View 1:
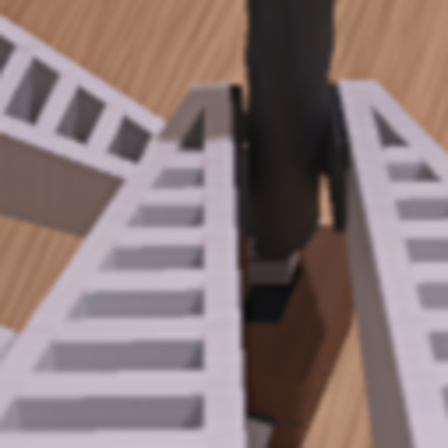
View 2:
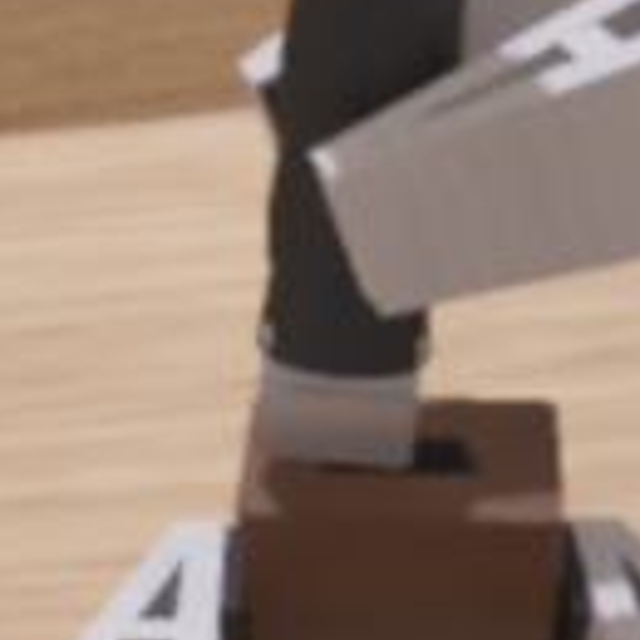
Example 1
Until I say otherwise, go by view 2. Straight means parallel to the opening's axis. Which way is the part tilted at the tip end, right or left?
Left
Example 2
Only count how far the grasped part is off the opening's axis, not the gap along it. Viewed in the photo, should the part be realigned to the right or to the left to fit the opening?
Right
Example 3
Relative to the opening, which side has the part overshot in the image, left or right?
Left
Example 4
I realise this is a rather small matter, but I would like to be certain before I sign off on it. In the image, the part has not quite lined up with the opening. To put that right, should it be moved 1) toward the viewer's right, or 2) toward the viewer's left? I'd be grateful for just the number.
1
